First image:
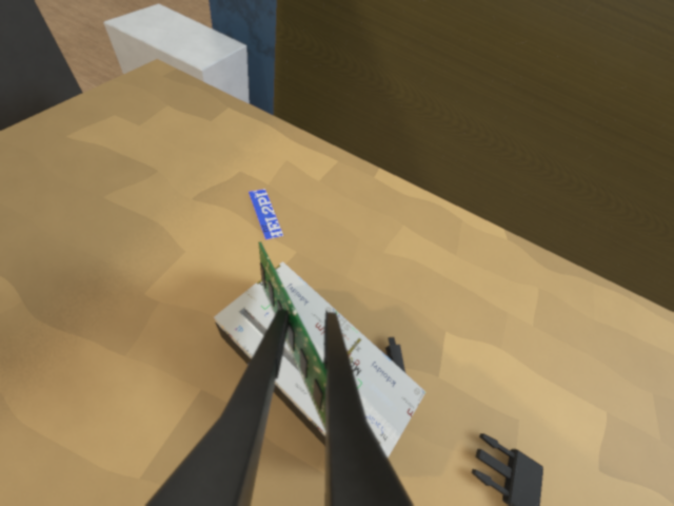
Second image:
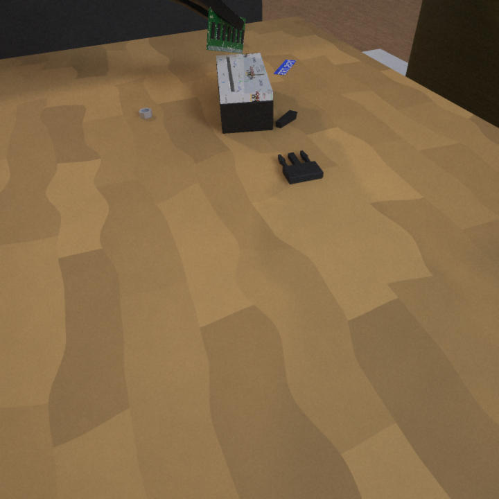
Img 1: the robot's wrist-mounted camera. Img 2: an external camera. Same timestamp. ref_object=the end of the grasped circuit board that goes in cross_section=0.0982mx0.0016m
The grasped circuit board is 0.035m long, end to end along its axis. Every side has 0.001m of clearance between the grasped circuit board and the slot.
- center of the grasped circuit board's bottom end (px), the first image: [294, 358]
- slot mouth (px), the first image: [305, 373]
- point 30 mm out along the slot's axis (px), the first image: [313, 361]
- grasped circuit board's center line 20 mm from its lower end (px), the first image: [294, 333]
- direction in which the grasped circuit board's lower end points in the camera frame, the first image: [-0.09, 0.77, 0.63]
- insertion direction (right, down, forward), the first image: [-0.21, 0.52, 0.83]
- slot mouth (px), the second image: [230, 72]
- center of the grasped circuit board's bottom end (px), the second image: [226, 51]
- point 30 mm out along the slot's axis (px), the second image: [228, 42]
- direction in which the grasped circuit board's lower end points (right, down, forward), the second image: [-0.11, 0.89, 0.43]
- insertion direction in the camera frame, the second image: [0.04, 0.73, 0.69]
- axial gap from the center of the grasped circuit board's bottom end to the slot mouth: 18.7 mm
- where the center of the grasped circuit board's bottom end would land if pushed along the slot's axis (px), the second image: [227, 70]
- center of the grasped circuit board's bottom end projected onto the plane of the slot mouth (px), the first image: [291, 365]
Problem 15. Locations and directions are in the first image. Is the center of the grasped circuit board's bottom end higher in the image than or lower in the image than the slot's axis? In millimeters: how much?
higher, 3.3 mm
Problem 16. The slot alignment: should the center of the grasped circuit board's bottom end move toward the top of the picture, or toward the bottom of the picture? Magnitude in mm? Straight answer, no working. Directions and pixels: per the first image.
down, 3.3 mm
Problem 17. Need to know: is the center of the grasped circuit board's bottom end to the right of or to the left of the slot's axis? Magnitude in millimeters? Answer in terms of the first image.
left, 7.6 mm
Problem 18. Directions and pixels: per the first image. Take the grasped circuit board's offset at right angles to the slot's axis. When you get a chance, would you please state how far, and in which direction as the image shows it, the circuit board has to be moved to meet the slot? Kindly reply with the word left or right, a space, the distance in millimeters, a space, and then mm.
right 7.6 mm
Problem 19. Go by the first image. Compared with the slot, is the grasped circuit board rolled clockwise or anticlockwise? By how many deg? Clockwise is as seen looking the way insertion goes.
clockwise, 25°
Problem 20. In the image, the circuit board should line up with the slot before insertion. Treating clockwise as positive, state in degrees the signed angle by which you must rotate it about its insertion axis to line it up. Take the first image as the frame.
-25°
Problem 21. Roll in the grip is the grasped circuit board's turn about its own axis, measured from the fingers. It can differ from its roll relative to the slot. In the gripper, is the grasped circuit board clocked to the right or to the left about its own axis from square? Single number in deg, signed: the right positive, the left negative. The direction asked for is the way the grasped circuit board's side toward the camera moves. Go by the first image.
+27
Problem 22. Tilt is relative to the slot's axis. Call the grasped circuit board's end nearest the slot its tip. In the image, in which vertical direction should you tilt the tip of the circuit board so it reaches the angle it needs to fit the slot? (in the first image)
Up
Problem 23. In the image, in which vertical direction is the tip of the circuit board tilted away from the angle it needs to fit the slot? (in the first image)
Down
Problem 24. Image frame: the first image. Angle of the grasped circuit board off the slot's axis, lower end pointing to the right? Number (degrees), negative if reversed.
+6
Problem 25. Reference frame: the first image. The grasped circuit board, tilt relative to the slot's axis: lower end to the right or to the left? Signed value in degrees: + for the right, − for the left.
+6
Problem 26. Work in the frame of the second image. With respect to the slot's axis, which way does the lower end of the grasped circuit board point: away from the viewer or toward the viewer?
toward
